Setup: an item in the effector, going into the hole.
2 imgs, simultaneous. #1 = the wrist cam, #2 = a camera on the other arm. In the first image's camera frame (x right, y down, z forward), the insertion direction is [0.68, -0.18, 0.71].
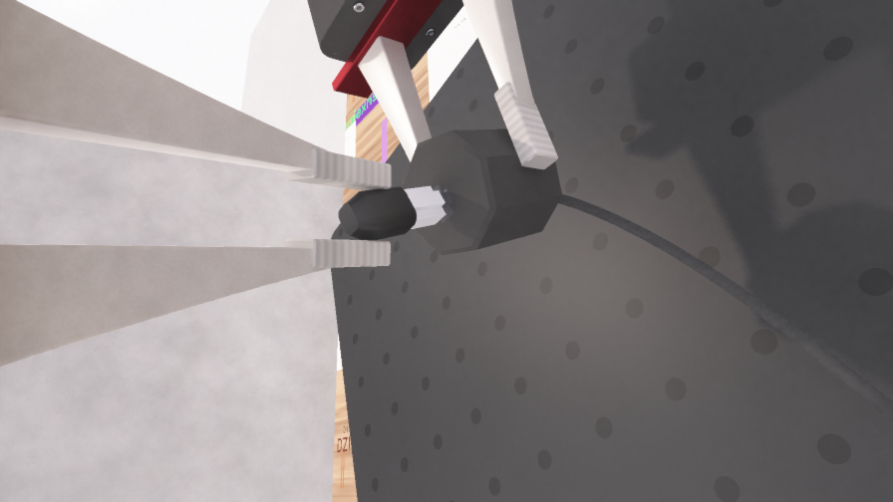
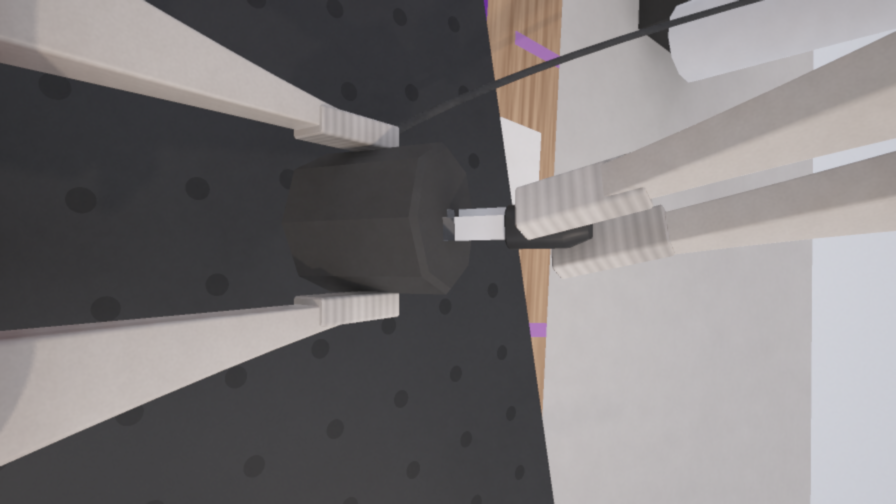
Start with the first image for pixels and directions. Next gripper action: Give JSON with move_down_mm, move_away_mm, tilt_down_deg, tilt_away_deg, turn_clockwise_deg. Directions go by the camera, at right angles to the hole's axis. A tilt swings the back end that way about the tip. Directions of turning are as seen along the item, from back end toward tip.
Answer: {"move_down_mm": 0.0, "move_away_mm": -0.1, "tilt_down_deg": 0, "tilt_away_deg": 0, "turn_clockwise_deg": 0}
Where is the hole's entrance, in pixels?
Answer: [440, 203]
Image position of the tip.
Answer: [433, 205]
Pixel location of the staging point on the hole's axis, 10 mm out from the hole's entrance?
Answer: [419, 207]
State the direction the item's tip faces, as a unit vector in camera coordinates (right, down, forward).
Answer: [0.68, -0.18, 0.71]
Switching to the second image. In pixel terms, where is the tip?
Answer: [461, 228]
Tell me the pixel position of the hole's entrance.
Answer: [451, 228]
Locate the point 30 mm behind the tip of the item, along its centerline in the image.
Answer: [565, 225]
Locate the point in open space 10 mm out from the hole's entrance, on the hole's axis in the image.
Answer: [483, 227]
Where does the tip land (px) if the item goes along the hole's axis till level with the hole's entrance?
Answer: [451, 229]
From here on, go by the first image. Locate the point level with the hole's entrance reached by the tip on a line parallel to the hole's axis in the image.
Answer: [439, 204]
